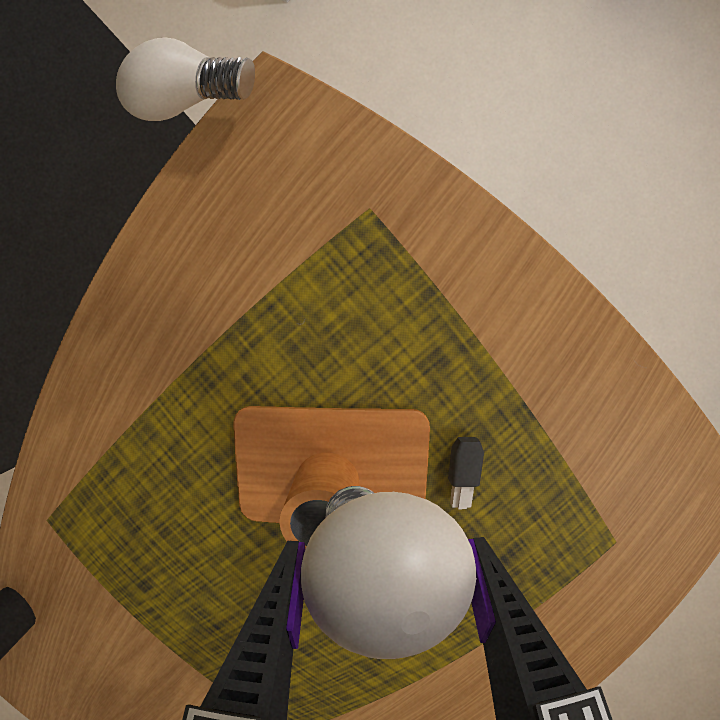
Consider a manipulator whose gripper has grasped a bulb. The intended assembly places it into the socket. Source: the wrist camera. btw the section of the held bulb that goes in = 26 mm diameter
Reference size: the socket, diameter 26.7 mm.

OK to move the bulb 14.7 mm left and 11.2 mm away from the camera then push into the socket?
Not yet. Tilt the bulb's rear end 10° left and 8° away from the camera, pivoting on its leading end. Then make that move, and push it straight in.

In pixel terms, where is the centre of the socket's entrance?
(319, 525)

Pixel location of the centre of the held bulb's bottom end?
(353, 512)

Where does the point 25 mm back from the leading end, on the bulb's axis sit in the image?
(365, 534)

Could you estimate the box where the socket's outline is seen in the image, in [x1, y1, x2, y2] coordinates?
[290, 499, 348, 549]

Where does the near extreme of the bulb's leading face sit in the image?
(356, 487)

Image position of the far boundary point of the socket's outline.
(316, 549)

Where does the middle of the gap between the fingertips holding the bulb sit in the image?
(386, 554)

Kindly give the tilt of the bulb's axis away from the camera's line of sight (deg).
23

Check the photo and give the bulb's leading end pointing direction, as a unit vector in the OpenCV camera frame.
[-0.20, 0.01, 0.98]

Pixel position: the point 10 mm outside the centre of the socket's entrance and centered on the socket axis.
(316, 536)

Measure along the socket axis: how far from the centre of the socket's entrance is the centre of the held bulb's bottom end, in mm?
4.0 mm

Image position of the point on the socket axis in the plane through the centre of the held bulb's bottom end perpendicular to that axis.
(318, 529)

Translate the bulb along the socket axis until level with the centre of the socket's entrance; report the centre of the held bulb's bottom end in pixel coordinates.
(354, 508)
